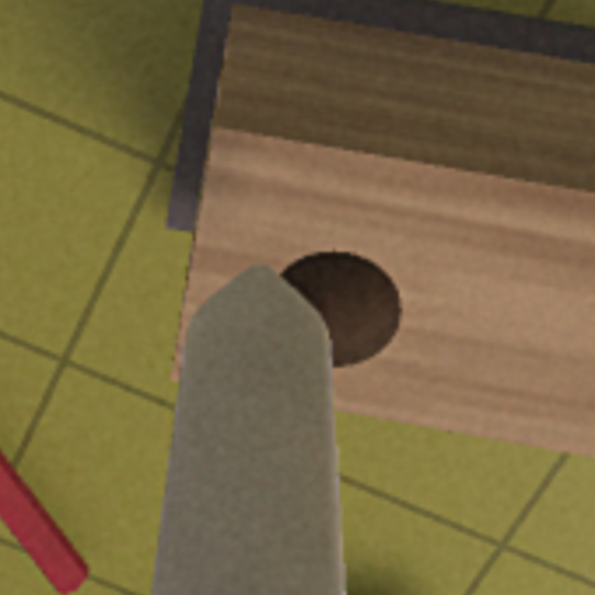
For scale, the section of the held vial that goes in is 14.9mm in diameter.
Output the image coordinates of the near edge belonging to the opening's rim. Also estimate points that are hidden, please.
(333, 251)
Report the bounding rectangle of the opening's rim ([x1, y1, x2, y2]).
[266, 251, 401, 366]
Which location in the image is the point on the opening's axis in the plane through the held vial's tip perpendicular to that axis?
(335, 346)
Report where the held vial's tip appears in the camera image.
(259, 277)
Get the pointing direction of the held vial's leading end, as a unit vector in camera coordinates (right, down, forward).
[0.10, -0.35, 0.93]
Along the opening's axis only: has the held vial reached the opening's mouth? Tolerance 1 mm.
no
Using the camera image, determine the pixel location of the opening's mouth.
(333, 310)
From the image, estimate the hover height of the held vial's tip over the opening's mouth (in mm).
7.7 mm
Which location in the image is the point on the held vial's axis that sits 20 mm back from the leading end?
(255, 385)
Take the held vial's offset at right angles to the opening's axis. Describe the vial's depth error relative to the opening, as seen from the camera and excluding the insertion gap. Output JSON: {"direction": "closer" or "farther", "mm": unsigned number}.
{"direction": "closer", "mm": 9.0}
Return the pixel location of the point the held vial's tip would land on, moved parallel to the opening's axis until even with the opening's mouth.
(261, 244)
